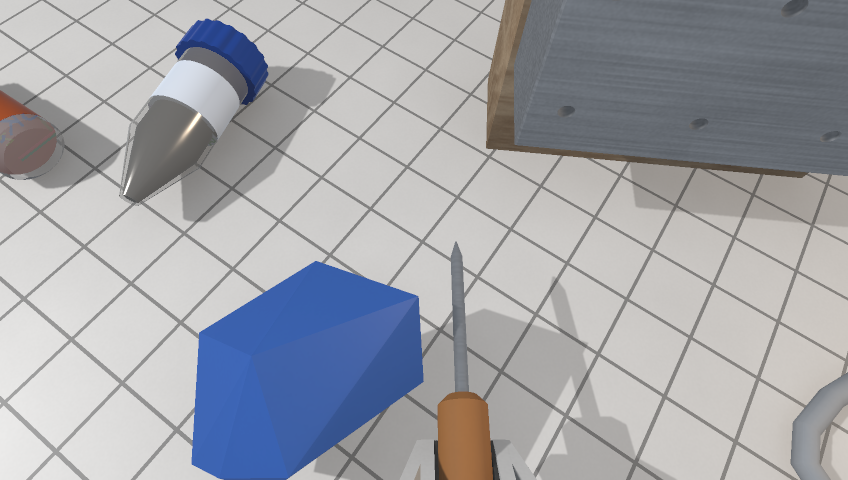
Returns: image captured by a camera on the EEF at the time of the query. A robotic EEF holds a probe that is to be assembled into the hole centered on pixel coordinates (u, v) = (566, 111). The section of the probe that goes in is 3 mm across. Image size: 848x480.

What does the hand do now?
Swing the probe's rear end 5° left and 5° farther from the camera, pivoting on its tip. Shift the probe 26.5 mm right and 20.6 mm closer to the camera. Then push it straight in.

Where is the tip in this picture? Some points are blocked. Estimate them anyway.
(455, 241)

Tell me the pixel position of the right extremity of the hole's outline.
(575, 111)

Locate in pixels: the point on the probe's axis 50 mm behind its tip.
(464, 450)

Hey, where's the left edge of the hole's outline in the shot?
(557, 112)

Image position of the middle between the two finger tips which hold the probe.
(462, 449)

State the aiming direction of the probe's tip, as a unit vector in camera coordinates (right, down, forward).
[0.00, -0.84, 0.55]

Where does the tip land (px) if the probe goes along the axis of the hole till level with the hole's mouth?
(460, 167)
